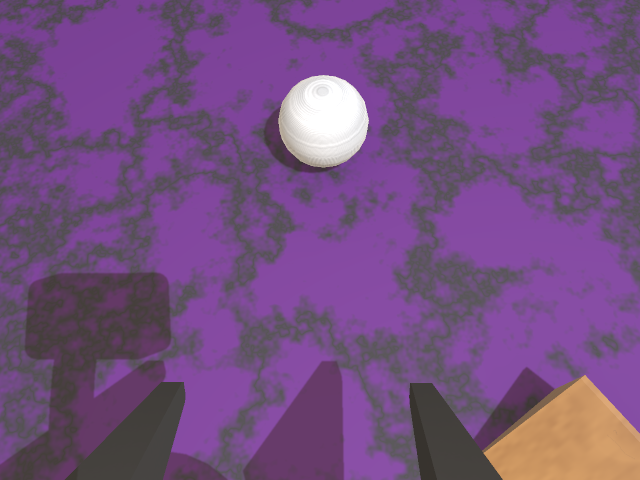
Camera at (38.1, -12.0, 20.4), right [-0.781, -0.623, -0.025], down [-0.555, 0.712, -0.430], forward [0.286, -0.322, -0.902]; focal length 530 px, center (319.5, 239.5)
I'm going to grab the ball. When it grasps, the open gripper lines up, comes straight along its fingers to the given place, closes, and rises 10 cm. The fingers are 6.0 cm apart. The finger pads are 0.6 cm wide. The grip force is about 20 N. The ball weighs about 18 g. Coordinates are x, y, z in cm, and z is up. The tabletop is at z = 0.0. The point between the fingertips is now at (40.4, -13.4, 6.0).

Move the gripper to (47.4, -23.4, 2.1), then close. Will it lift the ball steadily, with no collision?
Yes.
